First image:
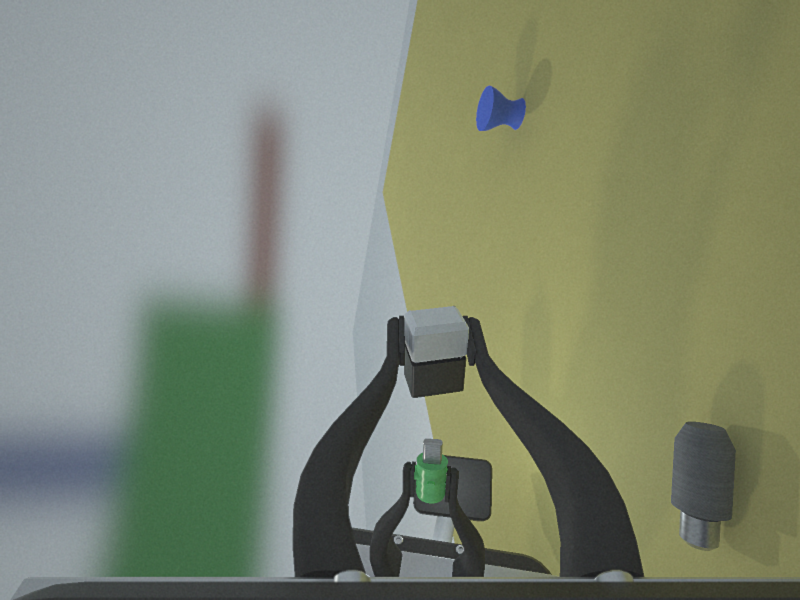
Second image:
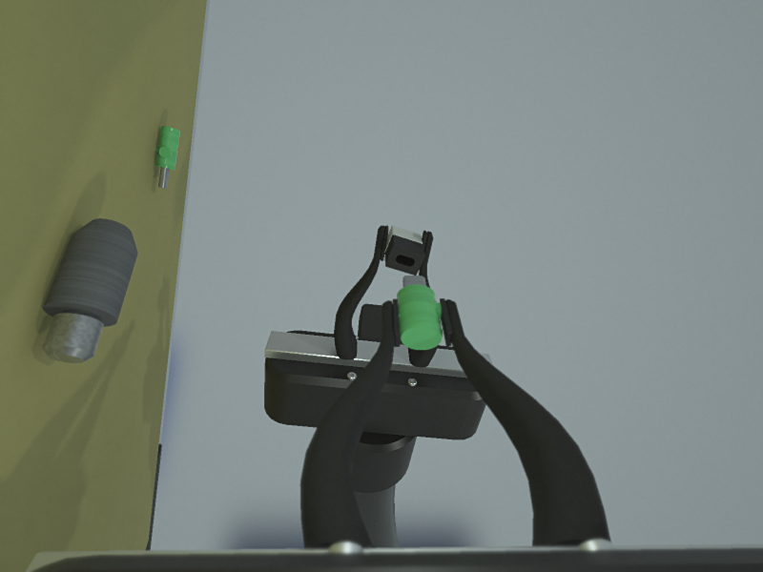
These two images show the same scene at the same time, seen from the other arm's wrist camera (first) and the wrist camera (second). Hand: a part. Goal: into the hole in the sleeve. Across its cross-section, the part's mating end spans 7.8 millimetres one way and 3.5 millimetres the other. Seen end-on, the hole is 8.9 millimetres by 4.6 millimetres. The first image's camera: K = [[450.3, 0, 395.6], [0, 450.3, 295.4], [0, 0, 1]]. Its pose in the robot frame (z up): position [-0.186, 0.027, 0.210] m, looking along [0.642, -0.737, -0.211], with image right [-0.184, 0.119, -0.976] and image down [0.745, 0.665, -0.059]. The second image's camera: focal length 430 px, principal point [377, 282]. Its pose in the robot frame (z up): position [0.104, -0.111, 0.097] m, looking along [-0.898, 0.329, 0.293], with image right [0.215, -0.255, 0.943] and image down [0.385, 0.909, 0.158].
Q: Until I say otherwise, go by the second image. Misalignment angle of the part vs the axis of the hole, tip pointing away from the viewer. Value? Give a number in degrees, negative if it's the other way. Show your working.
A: If it were straight, the part would be seen about 32° from end-on
It's seen about 32° from end-on
Its back end leans 32 - 32 = 0°
Answer: 0
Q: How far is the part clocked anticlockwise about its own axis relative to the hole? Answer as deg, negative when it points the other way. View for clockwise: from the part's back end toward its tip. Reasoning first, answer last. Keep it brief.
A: Across its tip, its midline runs from [402, 279] to [424, 279]
Matched to the hole, that would run from [403, 276] to [423, 282]
So it's rolled about 17° anticlockwise
Answer: +17
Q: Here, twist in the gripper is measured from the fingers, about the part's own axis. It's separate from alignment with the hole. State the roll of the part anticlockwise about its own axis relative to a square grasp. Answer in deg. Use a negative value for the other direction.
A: -4
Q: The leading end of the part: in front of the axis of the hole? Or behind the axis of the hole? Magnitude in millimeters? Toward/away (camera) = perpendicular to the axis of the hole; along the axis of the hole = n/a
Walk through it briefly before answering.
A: The second image: tip at [413, 279], hole at [405, 261]
The first image: tip at [433, 442], hole at [433, 381]
Let g be the gap along the axis, d the offset away from the second image's camera, and s the offset to the right in the second image
s ≈ 2.6 mm
In the second image it looks 6.8 mm out along the axis: 0.49 g + 0.87 d - 0.01 s = 6.8
In the first image it looks 23.6 mm out along the axis: 0.76 g + 0.64 d - 0.12 s = 23.6
Solving: g = 47.3 mm, d = -18.8 mm
Answer: 18.8 mm in front
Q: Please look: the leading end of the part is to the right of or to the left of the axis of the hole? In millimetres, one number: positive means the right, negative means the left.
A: +2.6
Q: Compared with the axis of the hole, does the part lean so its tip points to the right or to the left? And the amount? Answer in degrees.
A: 0°
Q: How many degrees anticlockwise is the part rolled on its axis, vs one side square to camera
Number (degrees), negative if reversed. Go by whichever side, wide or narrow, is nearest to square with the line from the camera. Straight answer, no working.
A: -11
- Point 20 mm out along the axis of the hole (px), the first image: [431, 428]
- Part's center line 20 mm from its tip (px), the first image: [431, 475]
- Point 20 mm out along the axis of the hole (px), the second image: [407, 283]
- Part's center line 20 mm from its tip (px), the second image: [418, 313]
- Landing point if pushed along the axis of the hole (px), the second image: [406, 222]
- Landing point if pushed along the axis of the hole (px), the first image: [437, 344]
